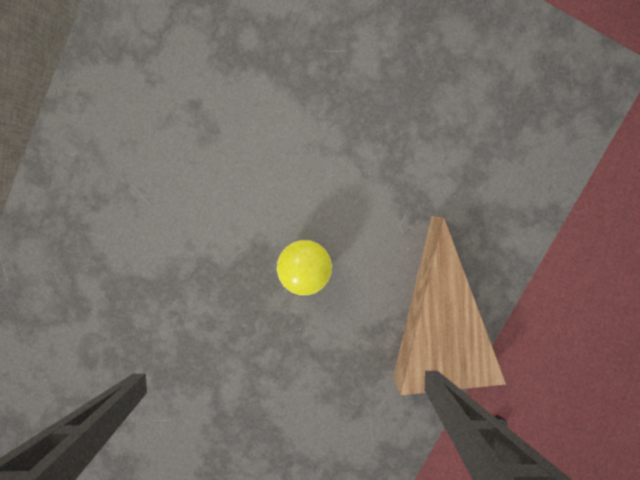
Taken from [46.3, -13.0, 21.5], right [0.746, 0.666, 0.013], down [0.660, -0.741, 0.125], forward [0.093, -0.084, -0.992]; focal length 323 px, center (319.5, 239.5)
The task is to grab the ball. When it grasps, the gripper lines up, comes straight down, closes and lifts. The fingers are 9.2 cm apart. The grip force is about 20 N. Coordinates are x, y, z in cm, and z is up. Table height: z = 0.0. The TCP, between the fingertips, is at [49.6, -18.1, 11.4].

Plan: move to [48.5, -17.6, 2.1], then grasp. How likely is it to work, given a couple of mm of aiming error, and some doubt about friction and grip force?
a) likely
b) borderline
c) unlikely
b

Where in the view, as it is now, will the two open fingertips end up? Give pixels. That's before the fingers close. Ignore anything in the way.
[217, 280] and [368, 279]
